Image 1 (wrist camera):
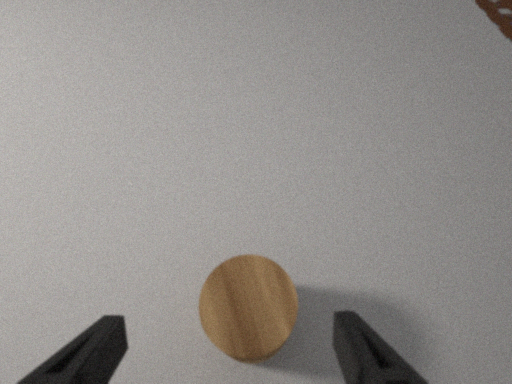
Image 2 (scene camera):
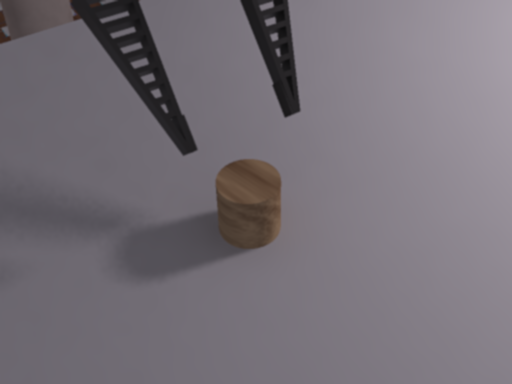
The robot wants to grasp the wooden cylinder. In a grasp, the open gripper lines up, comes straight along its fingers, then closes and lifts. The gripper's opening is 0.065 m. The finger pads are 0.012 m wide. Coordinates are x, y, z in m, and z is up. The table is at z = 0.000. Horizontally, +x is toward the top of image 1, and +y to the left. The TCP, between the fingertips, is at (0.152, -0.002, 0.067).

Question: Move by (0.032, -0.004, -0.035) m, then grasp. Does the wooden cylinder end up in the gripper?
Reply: Yes.

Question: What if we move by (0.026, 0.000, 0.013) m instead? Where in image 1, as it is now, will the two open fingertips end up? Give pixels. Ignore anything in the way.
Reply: (130, 237) and (329, 233)

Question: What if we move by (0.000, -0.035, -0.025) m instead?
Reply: (241, 340) and (411, 337)

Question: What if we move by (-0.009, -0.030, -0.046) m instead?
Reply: (232, 369) and (384, 367)

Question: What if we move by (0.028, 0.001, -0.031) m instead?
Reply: (164, 274) and (308, 271)

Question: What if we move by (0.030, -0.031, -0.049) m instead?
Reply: (238, 281) and (367, 279)

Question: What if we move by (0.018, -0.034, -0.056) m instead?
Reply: (244, 308) and (373, 306)

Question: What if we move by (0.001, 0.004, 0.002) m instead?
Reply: (114, 326) and (321, 322)
